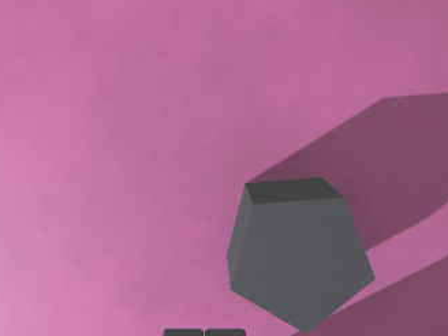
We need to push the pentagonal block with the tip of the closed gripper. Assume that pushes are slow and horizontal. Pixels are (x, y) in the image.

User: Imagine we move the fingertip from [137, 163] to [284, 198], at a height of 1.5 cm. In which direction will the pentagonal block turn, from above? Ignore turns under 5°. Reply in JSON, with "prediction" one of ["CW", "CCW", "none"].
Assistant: {"prediction": "CW"}
